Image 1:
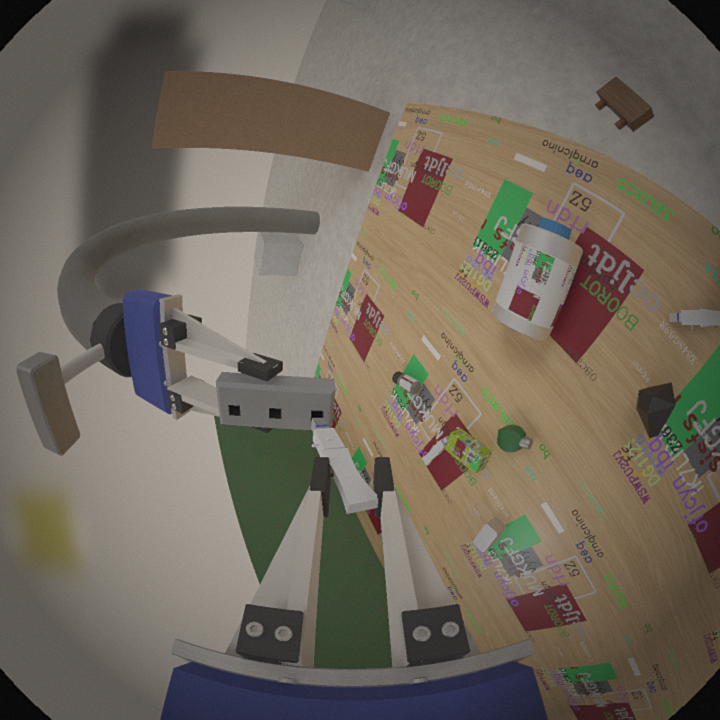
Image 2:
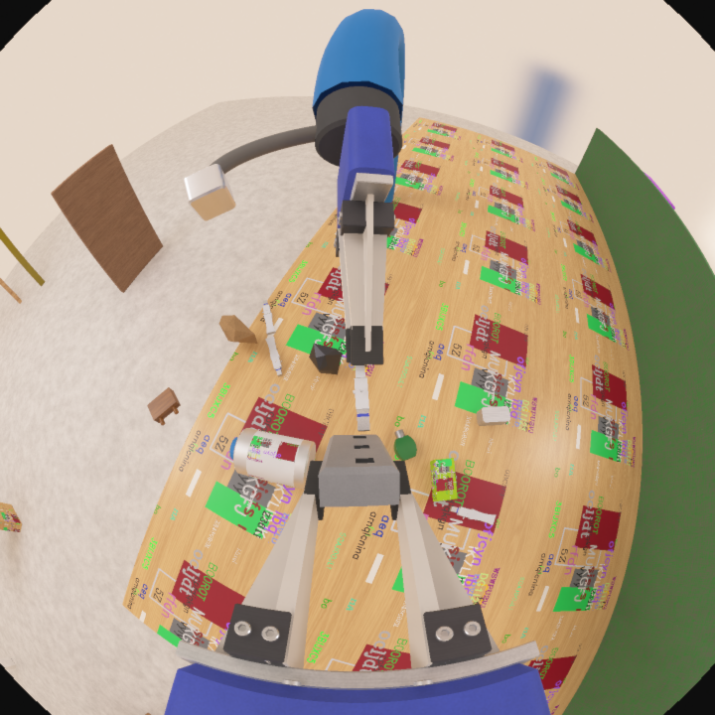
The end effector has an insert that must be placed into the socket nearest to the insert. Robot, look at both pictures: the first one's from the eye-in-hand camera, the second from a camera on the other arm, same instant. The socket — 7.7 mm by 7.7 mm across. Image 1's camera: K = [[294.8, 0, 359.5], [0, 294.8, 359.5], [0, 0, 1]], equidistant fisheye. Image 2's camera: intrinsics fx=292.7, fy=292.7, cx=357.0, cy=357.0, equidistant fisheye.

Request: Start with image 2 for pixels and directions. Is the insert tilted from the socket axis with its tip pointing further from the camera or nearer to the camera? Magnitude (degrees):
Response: nearer, 15°
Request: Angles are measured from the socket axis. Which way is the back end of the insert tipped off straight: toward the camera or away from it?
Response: The back end is tipped away from the camera.
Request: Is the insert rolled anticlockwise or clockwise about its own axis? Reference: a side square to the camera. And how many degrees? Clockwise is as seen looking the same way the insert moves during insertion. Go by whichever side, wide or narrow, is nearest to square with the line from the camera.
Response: Unclear from this view: somewhere between 7° clockwise and 32° anticlockwise. A closer look or another angle would help.
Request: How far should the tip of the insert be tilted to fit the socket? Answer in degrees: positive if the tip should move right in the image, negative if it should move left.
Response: -2°
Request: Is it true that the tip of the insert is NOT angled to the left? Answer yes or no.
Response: yes
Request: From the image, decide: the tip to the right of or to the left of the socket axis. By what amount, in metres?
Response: right, 0.0026 m
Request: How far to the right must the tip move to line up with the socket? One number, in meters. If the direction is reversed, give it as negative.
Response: -0.0026
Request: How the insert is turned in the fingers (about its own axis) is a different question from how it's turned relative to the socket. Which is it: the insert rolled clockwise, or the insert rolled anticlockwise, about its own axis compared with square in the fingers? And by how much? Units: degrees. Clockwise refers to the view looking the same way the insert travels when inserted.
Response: clockwise, 10°
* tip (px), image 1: [317, 422]
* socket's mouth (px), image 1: [317, 415]
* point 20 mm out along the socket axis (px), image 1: [317, 435]
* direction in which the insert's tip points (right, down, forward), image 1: [-0.40, -0.35, 0.85]
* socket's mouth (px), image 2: [359, 437]
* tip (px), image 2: [364, 430]
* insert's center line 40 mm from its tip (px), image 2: [360, 366]
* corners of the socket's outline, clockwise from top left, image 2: [353, 435], [365, 435], [366, 438], [353, 438]
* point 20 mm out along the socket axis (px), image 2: [359, 403]
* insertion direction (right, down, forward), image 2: [0.01, 1.00, -0.08]
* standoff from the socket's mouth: 0.0037 m
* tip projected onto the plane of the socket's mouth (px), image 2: [364, 436]
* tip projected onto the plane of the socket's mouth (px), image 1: [317, 419]
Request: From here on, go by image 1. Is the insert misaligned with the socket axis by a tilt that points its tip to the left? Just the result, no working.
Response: yes
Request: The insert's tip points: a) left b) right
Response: a
